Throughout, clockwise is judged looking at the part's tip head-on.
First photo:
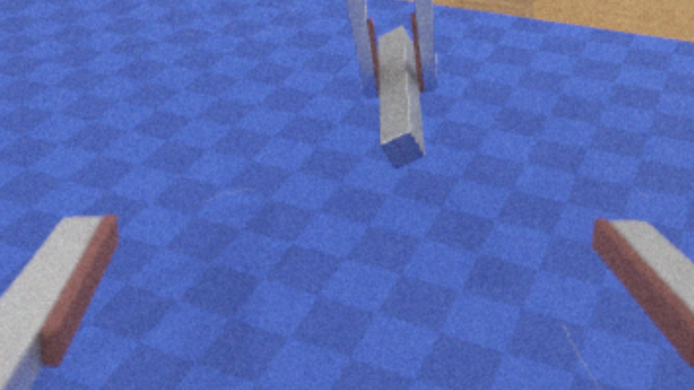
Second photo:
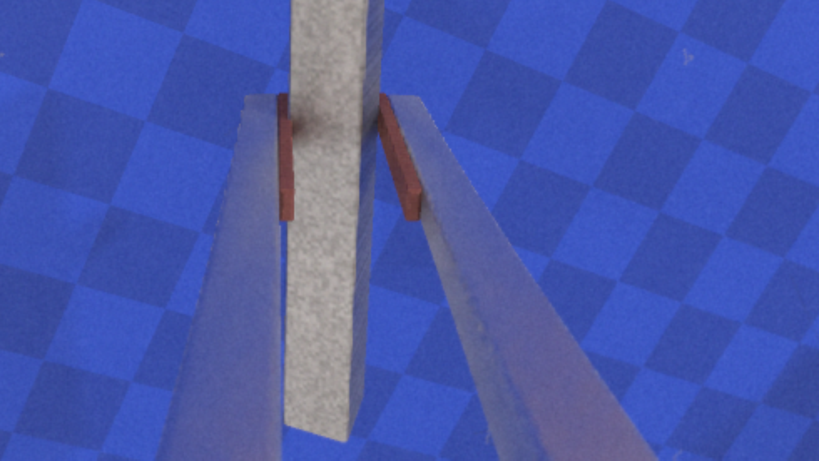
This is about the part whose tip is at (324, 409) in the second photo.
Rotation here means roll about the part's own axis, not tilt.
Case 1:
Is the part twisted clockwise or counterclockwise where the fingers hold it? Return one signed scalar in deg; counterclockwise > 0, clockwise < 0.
21
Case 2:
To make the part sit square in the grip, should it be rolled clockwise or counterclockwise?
Clockwise
